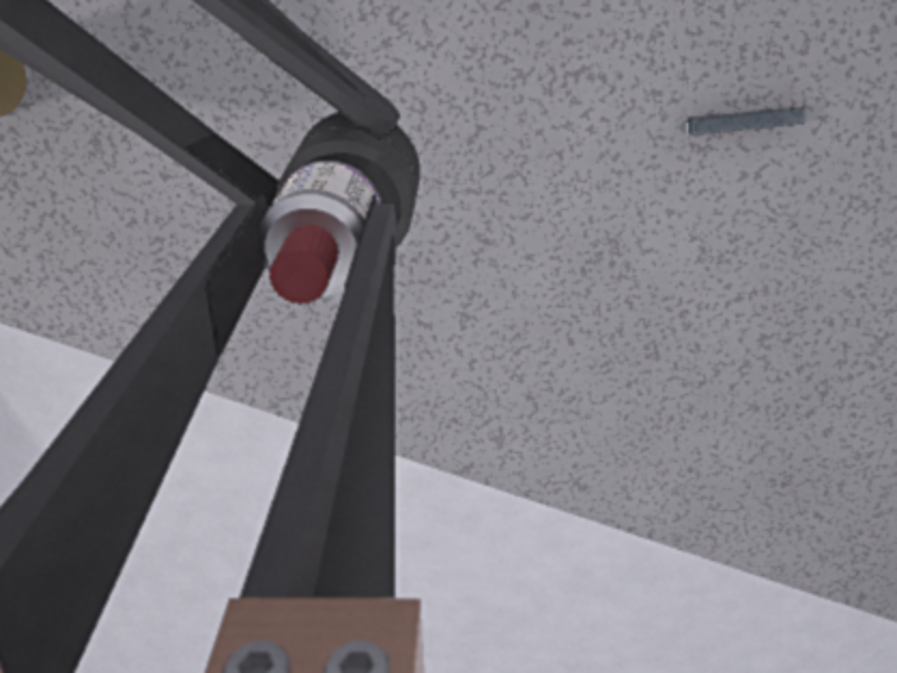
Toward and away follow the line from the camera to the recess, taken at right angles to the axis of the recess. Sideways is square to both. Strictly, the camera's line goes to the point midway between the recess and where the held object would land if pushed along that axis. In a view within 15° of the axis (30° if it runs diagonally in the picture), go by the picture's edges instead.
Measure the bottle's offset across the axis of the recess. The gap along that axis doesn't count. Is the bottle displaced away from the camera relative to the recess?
No
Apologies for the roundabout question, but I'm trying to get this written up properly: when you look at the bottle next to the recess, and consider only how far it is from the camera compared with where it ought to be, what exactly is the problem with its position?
It's too close to the camera
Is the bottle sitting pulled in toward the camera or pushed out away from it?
Pulled in toward the camera, 2.5 mm.
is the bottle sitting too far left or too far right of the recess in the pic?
too far left
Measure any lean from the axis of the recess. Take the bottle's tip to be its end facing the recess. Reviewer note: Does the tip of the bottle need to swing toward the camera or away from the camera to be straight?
The tip needs to swing 2° toward the camera.
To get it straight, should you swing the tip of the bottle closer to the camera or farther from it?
closer
